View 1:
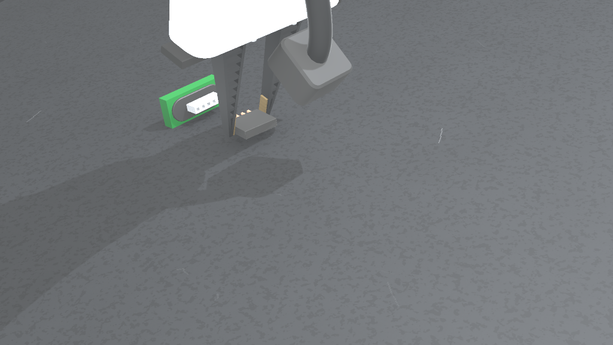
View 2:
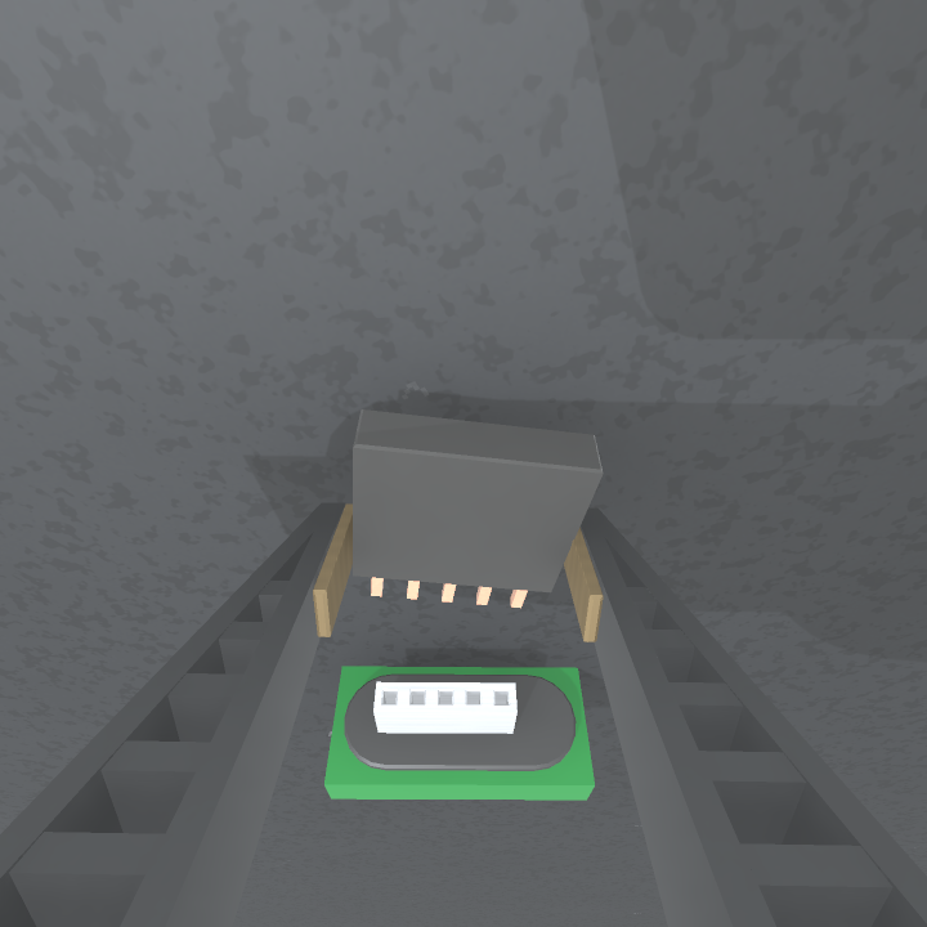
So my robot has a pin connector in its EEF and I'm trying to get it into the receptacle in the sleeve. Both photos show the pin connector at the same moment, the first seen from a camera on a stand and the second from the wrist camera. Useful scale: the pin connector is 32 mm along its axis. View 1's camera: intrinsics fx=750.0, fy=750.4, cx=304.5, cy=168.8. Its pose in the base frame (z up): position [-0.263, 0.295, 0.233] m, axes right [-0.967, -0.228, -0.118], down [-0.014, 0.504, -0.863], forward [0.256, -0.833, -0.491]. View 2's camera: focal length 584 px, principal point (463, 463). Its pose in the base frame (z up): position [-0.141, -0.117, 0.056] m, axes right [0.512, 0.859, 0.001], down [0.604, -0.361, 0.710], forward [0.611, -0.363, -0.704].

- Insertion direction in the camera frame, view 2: [-0.02, 0.70, 0.71]
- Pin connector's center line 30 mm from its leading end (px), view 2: (478, 449)
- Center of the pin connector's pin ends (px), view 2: (447, 597)
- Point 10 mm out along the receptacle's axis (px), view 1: (217, 107)

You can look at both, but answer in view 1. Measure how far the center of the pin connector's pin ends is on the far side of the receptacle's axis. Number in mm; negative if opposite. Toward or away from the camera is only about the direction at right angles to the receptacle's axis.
1
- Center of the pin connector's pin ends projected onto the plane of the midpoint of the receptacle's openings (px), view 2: (447, 688)
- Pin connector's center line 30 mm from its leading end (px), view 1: (260, 128)
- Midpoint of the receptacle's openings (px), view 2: (445, 696)
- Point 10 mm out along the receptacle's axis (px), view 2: (445, 672)
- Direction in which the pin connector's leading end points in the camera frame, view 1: [-0.61, -0.33, 0.72]
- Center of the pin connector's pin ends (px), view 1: (236, 115)
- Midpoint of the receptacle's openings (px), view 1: (209, 104)

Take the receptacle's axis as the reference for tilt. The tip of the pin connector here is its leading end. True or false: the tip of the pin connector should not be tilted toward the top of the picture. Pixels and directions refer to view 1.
True

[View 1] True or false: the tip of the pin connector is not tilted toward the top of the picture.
False

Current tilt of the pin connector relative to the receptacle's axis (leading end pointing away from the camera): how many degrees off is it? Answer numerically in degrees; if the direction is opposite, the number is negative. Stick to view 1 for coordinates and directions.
5.2

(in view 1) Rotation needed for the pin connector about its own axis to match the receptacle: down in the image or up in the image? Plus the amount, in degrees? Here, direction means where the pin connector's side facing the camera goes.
Down, 0.7°

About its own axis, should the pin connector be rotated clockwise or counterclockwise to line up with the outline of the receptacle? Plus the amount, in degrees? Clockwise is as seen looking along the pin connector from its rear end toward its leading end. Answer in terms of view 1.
Counterclockwise, 0.7°
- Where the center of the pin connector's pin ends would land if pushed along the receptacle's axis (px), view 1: (209, 106)
